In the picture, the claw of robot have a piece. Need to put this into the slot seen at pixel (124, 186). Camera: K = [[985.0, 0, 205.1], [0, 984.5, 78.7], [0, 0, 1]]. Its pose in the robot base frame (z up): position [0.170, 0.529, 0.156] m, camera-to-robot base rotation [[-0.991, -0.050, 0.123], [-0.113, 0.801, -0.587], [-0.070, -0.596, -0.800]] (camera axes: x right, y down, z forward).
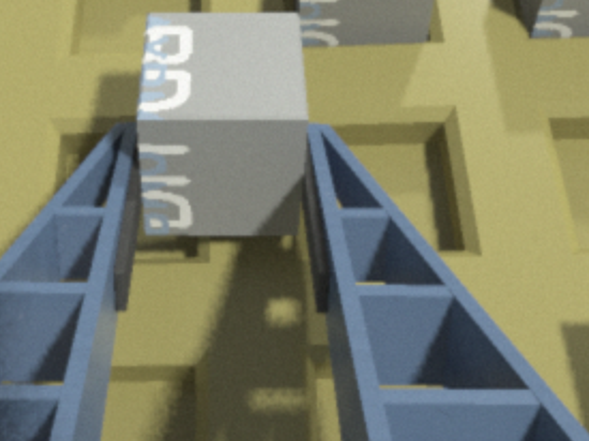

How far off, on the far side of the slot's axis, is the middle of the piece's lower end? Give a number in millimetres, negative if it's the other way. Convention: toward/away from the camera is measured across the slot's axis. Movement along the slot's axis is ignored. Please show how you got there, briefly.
Leading end at (222, 180), slot at (124, 186)
Gap along the axis ≈ 3.9 mm
Pushed straight in, it lands at (223, 192)
Its miss has a component of 24.6 px towards the camera
Scale that way ≈ 5.18 px/mm
Offset = 24.6 / 5.18 = 4.7 mm
Answer: -4.7

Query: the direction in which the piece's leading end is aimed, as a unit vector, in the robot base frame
[0.04, 0.20, -0.98]

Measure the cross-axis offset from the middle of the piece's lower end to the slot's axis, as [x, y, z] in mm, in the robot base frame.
[16.7, 0.1, 0.0]

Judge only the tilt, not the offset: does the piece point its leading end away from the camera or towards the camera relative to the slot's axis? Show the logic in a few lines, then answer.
Leading end at (222, 180)
20 mm back along its center line: (222, 89)
If it were straight, that would be at (214, 109)
The difference has a component of 20.1 px away from the camera
At about 5.53 px/mm, that's 20.1 / 5.53 = 3.6 mm
Its rear end leans asin(3.6 / 20) = 10° that way, so its leading end points towards the camera
Answer: Towards

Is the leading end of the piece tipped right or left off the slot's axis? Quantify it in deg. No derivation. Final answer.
5° left

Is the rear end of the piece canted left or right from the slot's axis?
Right

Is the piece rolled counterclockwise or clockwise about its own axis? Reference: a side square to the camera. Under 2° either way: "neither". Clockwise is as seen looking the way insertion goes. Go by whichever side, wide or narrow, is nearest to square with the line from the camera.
neither

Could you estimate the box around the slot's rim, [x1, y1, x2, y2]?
[43, 122, 198, 255]

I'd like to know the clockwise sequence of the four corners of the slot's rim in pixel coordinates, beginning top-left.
(58, 127), (198, 122), (197, 251), (43, 255)

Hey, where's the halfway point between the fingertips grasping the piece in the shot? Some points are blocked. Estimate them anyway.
(222, 140)

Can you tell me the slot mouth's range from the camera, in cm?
16.7 cm

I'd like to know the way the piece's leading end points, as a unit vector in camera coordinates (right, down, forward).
[0.01, 0.74, 0.67]

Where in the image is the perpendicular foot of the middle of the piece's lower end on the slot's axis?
(121, 174)
